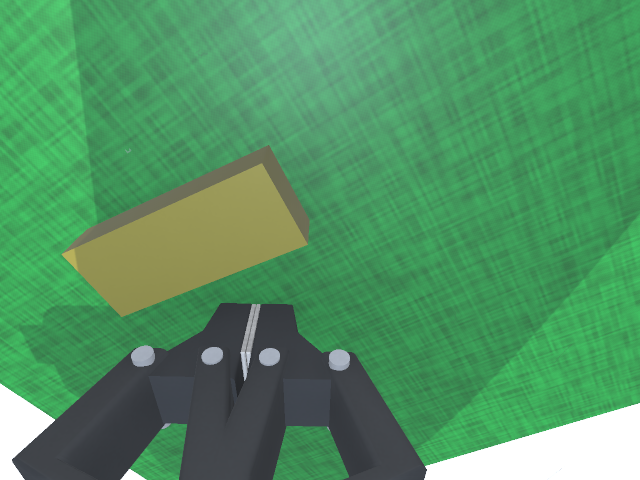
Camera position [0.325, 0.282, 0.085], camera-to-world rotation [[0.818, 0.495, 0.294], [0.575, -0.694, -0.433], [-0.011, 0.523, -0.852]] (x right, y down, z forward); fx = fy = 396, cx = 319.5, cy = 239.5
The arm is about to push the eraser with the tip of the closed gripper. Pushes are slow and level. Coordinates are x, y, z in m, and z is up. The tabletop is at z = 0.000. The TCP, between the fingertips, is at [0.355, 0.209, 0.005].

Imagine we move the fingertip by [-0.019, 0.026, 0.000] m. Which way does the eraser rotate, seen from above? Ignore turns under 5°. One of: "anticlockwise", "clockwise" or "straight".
anticlockwise
